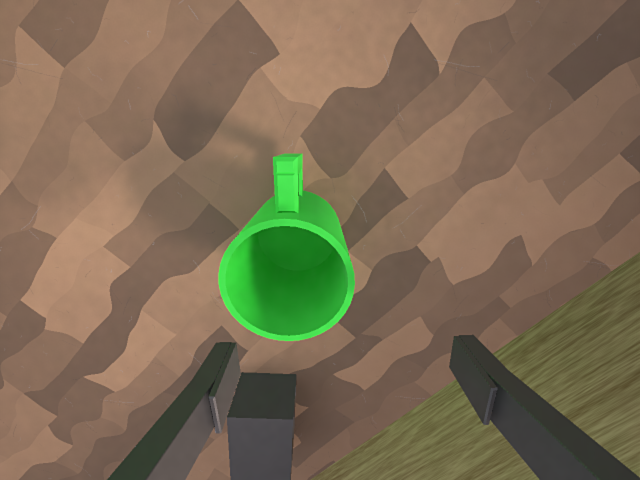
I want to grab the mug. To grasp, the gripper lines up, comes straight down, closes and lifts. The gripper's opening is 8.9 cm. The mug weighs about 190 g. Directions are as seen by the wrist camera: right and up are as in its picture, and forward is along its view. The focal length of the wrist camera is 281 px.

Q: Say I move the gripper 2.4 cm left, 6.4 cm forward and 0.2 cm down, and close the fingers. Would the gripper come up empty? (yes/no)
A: yes

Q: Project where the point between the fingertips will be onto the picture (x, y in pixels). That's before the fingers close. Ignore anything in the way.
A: [298, 316]

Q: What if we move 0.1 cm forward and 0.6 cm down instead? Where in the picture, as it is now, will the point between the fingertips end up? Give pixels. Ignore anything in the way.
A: [345, 367]

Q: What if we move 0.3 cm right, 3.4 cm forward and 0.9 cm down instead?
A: [344, 345]

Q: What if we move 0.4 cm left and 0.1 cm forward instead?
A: [334, 353]

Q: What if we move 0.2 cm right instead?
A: [348, 355]
